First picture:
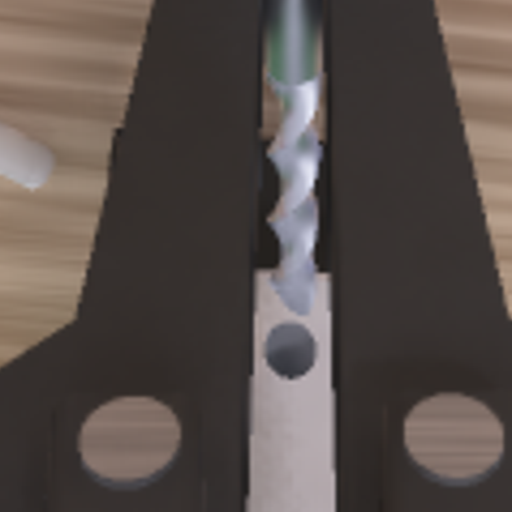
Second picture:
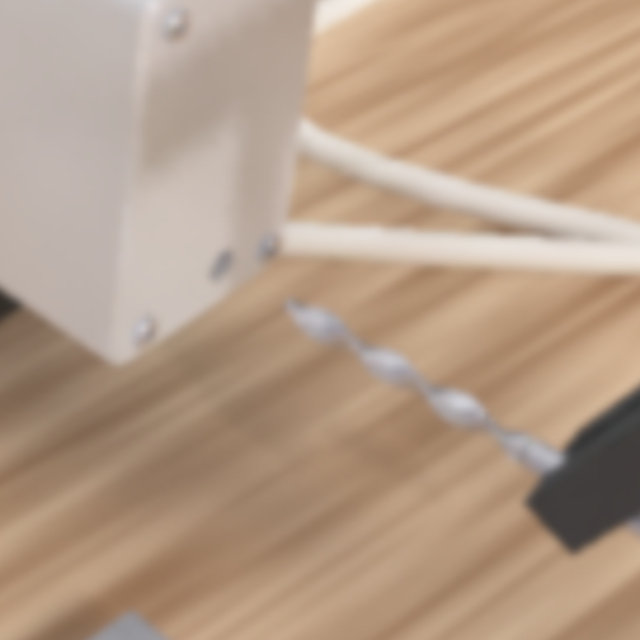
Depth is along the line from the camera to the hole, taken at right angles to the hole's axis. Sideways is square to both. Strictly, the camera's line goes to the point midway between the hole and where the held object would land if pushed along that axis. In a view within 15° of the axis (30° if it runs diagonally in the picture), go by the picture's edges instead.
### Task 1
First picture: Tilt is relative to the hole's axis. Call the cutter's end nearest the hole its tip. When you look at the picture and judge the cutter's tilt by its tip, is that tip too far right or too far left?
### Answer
The tip is too far right.
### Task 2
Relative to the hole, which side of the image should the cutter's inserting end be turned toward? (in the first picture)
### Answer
Left
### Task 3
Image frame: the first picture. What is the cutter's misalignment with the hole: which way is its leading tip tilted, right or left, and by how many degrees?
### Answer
Right, 10.4 degrees
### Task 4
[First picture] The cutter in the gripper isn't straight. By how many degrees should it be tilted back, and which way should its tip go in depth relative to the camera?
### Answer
3.4°, tip away from the camera
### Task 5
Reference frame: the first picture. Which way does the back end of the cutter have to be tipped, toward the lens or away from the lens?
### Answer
Toward the lens
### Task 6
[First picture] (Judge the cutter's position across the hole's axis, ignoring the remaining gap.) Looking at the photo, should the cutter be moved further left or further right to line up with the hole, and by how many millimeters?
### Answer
Further right, 2 mm
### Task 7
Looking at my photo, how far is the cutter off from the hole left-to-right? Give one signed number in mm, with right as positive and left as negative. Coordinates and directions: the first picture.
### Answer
-2 mm
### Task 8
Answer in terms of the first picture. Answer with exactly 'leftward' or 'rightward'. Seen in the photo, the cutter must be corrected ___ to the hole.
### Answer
rightward
